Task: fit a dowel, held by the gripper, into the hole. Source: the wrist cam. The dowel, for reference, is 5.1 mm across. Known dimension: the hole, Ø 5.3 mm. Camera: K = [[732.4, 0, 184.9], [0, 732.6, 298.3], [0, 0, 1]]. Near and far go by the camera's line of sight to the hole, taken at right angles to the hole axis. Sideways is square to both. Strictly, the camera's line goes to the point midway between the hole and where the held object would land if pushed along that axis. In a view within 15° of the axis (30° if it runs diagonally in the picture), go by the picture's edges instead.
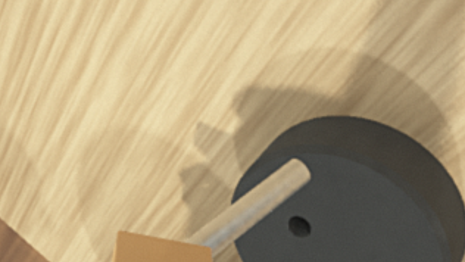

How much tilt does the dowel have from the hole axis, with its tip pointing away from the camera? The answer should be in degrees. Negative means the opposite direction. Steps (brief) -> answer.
If it were straight, the dowel would be seen about 40° from end-on
It's seen about 59° from end-on
Its tail end leans 59 - 40 = 19° away from the camera, so its tip points toward the camera
So: -19
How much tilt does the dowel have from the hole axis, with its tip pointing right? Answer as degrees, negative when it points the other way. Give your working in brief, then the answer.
Tip at [299, 171]
20 mm back along its center line: [218, 234]
If it were straight, that would be at [248, 233]
The difference has a component of 25.3 px left
At about 5.98 px/mm, that's 25.3 / 5.98 = 4.2 mm
Its tail end leans asin(4.2 / 20) = 12° that way, so its tip points right
So: 12
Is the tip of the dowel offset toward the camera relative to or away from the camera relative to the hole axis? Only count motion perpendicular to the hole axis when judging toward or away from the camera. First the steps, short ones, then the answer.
Tip at [299, 171], hole at [299, 227]
Gap along the axis ≈ 9.7 mm
Pushed straight in, it lands at [321, 144]
Its miss has a component of 78.3 px toward the camera
Scale that way ≈ 3.95 px/mm
Offset = 78.3 / 3.95 = 19.8 mm
So: toward
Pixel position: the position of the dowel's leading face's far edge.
[296, 178]
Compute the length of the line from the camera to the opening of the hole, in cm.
15.5 cm
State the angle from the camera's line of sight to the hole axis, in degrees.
43 degrees
